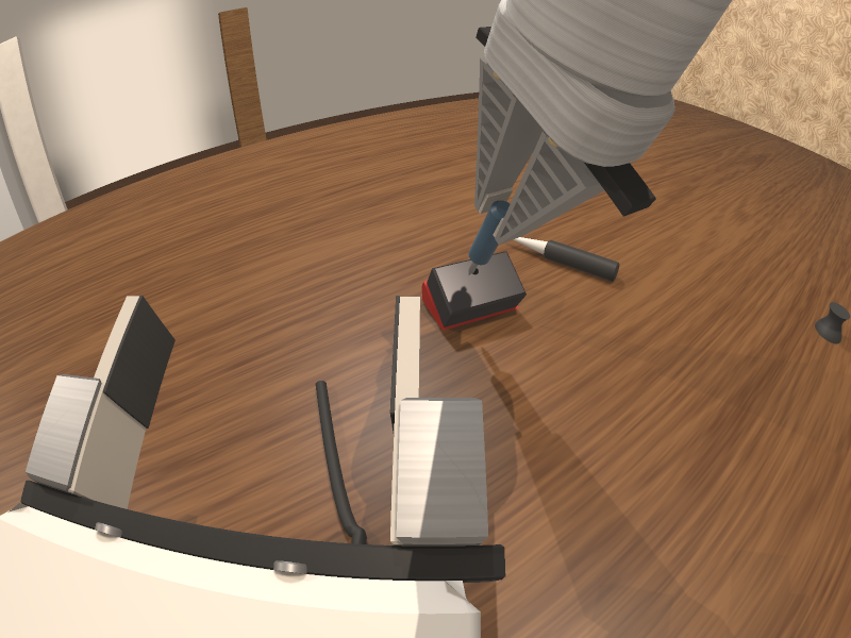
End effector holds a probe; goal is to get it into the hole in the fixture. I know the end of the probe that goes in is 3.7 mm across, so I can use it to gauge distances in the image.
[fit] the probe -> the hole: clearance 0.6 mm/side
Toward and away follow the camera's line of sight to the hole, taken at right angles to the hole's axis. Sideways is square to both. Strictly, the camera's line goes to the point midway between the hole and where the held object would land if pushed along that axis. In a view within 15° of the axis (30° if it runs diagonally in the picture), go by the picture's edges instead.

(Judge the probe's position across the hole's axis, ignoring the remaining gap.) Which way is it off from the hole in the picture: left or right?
Left

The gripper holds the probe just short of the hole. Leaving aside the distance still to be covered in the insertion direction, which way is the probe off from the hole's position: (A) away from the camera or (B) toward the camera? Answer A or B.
B

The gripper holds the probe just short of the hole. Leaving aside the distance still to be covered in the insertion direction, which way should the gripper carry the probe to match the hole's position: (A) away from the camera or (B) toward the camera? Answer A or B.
A
